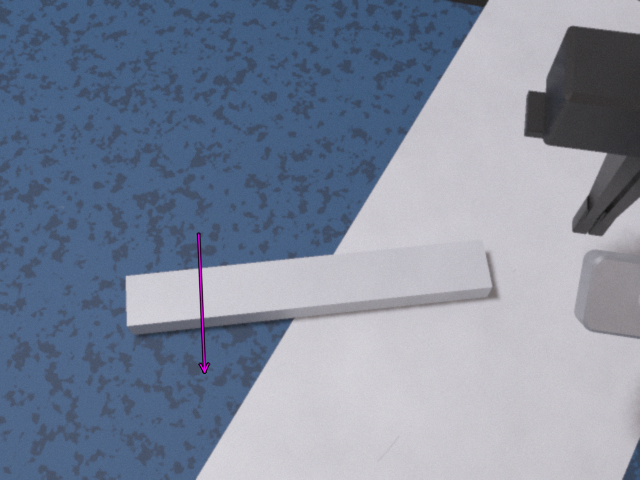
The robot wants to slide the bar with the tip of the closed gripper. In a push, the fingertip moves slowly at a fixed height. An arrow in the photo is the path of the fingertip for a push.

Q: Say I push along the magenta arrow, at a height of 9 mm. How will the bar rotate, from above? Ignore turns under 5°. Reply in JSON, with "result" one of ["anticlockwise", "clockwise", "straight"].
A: {"result": "anticlockwise"}

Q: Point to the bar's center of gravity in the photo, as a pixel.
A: (308, 286)
